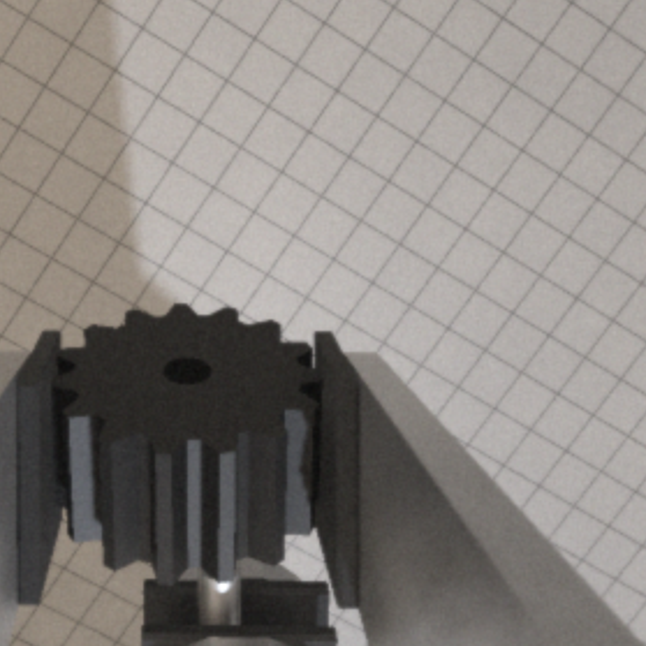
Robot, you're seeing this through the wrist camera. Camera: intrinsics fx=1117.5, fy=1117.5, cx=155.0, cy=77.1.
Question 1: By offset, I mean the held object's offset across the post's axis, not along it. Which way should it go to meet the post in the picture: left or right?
Right
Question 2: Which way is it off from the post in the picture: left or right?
Left
